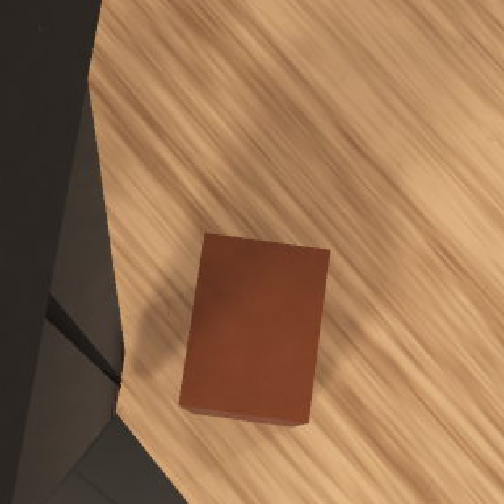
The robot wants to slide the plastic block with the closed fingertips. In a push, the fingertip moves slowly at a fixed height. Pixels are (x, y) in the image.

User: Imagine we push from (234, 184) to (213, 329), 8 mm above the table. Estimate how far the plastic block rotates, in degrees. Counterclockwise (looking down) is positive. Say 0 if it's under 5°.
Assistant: 26
